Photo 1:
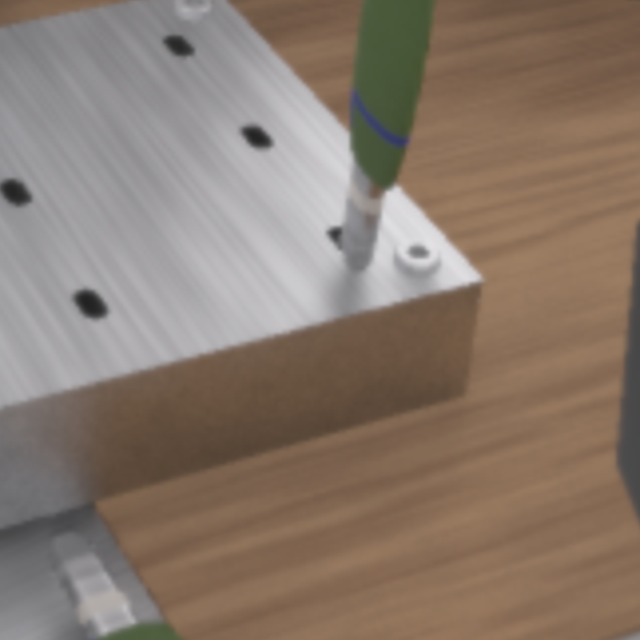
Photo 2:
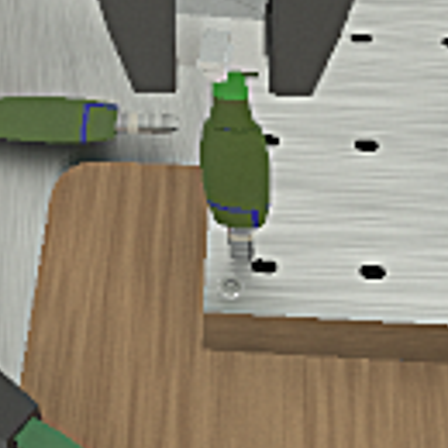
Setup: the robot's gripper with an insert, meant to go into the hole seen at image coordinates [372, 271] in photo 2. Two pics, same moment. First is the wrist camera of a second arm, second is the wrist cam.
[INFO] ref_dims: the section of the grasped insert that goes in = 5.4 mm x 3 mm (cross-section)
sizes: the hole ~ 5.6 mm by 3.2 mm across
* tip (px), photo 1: (354, 264)
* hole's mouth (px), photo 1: (256, 136)
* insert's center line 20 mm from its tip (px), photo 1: (377, 126)
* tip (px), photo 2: (242, 258)
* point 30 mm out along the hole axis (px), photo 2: (390, 193)
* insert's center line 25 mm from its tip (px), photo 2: (237, 194)
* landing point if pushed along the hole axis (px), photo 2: (242, 259)
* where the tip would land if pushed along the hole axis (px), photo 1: (353, 265)

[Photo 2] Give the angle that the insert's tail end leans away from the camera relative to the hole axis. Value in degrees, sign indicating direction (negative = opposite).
-1

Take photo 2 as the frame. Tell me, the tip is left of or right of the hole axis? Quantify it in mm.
27.4 mm left

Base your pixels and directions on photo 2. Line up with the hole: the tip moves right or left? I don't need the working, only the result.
right

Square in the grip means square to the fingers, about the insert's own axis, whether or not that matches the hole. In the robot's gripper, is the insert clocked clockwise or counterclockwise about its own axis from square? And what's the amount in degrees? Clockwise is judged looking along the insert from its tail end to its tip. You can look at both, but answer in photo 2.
Can't tell exactly from this view: somewhere between 23° clockwise and 9° counterclockwise. A closer look or another angle would help.

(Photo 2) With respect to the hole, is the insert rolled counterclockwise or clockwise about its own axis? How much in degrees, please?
Can't tell exactly from this view: somewhere between 26° clockwise and 6° counterclockwise. I'd look again from closer, or from another side.

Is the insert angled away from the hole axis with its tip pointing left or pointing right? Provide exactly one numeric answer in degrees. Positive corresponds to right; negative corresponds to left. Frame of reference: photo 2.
4
